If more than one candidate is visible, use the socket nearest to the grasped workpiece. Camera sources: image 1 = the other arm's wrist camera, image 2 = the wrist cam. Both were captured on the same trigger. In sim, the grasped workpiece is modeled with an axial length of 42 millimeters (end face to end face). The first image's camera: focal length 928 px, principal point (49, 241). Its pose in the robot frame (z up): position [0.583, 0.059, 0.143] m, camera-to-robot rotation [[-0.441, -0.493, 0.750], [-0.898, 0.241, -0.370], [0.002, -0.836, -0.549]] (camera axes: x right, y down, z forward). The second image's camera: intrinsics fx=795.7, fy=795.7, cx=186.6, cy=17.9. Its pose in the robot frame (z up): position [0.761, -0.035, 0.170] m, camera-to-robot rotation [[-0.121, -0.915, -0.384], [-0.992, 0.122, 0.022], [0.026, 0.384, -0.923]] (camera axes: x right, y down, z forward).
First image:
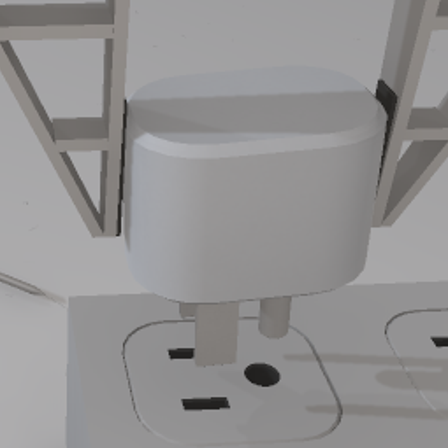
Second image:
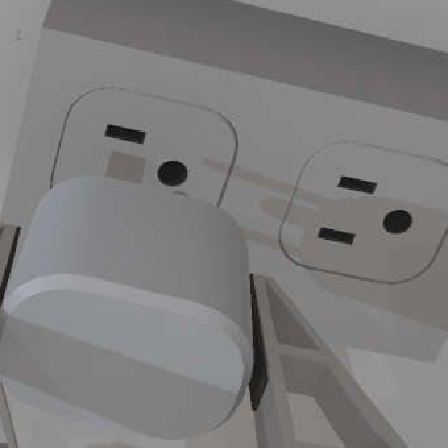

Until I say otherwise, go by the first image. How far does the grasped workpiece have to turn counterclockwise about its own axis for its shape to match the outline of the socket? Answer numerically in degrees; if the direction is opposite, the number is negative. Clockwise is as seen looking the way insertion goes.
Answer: 0.0
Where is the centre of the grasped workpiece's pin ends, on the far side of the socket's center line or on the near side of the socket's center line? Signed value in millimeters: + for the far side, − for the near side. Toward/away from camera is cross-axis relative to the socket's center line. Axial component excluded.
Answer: 1
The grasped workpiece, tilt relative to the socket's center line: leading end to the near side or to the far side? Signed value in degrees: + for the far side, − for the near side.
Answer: 1.2
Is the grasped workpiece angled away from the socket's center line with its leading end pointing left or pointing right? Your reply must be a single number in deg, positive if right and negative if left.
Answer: 3.8
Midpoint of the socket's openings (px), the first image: (227, 376)
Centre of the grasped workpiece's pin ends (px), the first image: (237, 335)
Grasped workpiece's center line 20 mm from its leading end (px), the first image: (243, 233)
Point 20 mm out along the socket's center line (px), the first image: (241, 279)
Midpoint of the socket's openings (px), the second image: (143, 167)
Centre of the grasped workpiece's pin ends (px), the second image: (146, 192)
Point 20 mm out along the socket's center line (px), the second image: (140, 232)
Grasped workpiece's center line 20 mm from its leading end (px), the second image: (136, 262)
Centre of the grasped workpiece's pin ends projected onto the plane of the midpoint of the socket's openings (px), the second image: (147, 166)
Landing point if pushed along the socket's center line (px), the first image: (231, 374)
